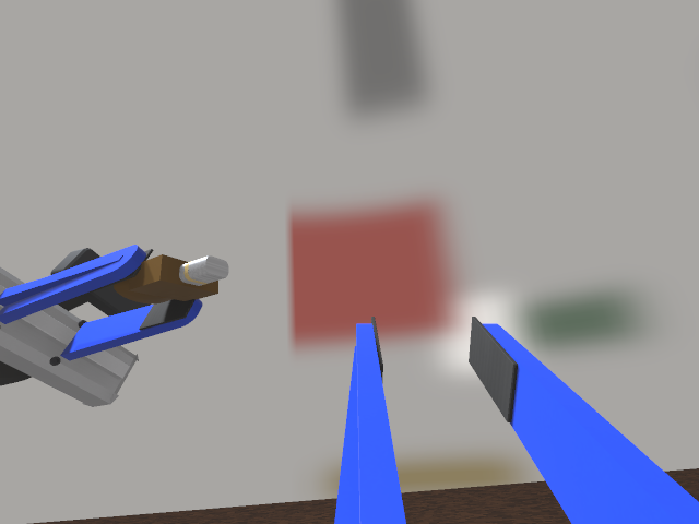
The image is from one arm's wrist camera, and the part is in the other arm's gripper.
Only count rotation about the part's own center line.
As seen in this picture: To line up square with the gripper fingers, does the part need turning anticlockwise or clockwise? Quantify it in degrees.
27.5 deg clockwise

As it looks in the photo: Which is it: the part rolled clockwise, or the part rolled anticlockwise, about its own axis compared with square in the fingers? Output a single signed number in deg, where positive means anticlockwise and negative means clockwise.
+27.5

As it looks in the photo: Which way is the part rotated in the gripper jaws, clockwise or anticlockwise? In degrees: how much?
27.5 deg anticlockwise

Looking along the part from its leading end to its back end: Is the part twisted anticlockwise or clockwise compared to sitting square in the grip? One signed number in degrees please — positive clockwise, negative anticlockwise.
-27.5
